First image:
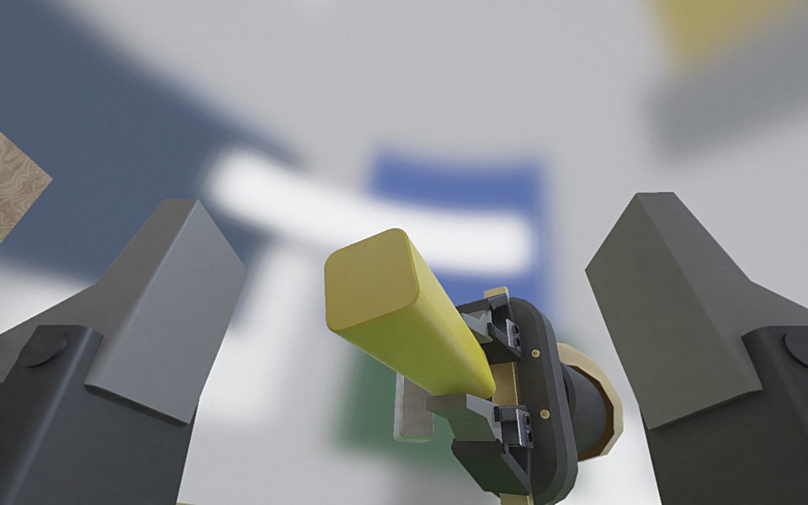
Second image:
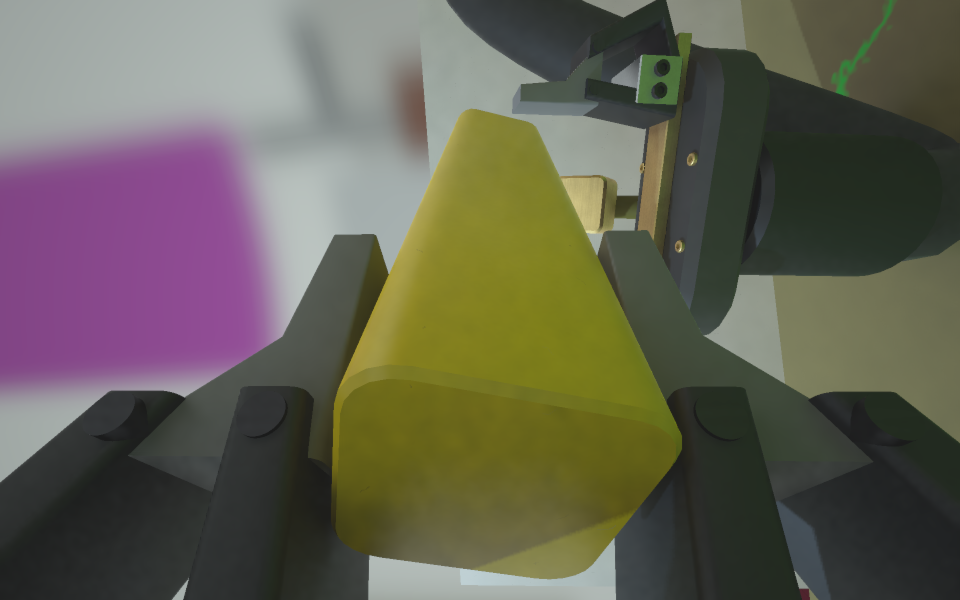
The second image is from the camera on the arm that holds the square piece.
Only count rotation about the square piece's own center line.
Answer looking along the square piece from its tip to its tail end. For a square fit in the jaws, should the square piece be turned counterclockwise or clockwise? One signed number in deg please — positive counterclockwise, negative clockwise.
-14

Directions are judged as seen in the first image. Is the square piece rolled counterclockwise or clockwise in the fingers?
counterclockwise

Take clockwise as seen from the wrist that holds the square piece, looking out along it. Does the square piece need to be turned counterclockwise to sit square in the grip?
yes
